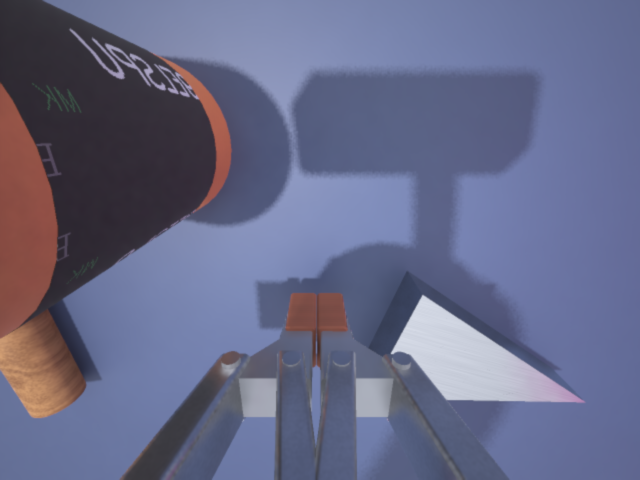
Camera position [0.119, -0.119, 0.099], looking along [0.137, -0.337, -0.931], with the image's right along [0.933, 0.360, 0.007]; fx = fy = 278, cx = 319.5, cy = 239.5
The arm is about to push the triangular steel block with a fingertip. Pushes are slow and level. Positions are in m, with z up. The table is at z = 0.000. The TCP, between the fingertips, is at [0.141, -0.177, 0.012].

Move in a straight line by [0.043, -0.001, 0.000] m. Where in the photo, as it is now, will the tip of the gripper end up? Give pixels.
[418, 345]

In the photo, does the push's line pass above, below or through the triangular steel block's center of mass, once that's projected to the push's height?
Through it

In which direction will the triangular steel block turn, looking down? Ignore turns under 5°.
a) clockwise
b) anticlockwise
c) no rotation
c
